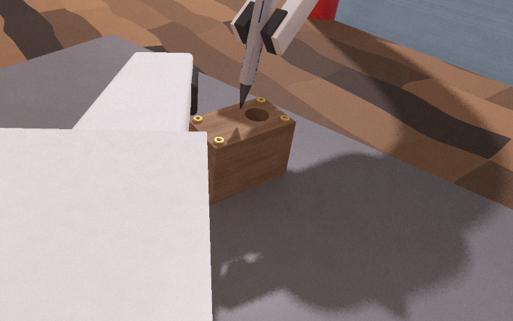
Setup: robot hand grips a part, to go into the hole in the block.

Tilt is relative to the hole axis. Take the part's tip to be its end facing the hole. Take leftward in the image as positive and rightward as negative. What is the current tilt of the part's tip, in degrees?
6°

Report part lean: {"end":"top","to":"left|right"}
{"end":"top","to":"right"}

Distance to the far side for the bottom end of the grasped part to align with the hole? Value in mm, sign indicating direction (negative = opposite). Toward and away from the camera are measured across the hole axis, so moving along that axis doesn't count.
11.4

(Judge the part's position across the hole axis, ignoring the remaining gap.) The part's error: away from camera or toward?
Toward the camera.

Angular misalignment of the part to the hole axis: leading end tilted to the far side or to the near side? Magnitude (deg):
3° to the far side

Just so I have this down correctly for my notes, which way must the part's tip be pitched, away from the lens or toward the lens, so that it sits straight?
Toward
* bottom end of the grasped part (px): (240, 108)
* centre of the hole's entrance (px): (256, 114)
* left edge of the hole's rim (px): (244, 113)
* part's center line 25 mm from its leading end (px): (247, 76)
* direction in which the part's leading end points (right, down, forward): [-0.11, 0.79, 0.60]
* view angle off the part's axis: 55°
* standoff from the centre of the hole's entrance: 10.8 mm
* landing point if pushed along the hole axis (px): (239, 121)
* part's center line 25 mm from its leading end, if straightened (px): (243, 75)
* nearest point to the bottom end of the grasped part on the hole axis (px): (258, 101)
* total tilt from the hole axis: 6°
